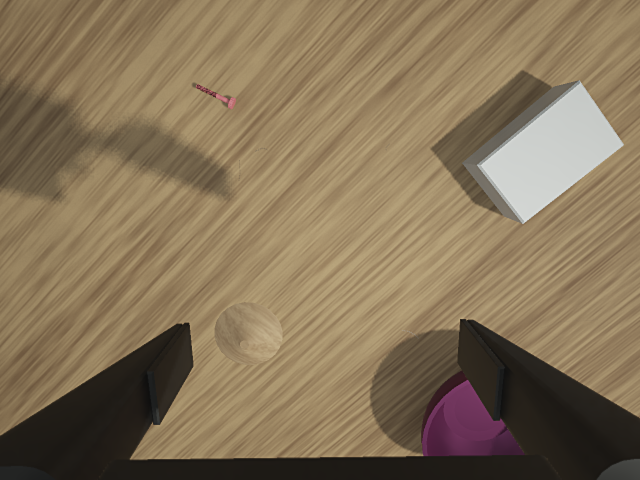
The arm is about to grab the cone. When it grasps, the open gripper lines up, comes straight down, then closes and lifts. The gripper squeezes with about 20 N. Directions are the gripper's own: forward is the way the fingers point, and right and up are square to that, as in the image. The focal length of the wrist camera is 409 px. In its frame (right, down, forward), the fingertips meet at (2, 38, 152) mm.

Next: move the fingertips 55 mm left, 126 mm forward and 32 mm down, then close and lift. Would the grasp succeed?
No.

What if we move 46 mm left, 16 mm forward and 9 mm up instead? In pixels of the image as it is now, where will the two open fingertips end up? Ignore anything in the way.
(88, 306) and (332, 302)
